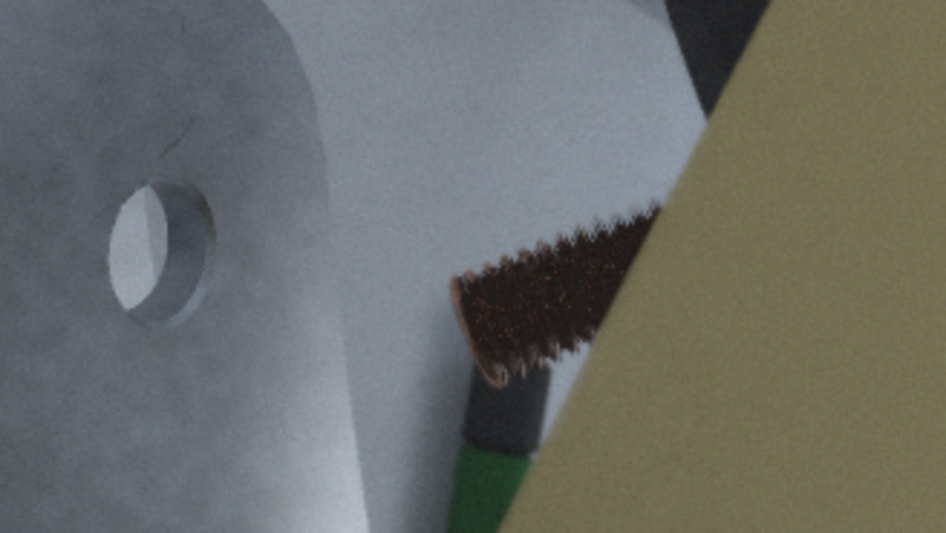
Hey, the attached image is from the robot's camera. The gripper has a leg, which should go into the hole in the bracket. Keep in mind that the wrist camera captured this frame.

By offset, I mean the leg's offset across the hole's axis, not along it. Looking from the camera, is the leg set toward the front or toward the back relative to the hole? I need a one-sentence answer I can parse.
It is set toward the back.
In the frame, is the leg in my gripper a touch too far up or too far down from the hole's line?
down
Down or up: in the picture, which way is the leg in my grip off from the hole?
down
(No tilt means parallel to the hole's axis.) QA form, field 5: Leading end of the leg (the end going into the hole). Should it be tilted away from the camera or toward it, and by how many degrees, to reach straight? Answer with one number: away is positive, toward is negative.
20°
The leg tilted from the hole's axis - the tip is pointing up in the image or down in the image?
Down
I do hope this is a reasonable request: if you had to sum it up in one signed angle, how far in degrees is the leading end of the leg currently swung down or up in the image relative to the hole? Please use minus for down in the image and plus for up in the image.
-31°
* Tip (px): (472, 332)
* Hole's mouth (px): (164, 253)
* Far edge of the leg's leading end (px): (487, 344)
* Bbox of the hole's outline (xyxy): [114, 182, 211, 323]
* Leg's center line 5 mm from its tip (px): (567, 293)
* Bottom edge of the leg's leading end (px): (495, 388)
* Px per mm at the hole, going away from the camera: 14.7
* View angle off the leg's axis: 80 deg
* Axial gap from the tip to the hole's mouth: 11.8 mm
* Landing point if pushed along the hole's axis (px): (286, 297)
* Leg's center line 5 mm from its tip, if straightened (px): (563, 348)
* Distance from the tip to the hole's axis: 9.7 mm
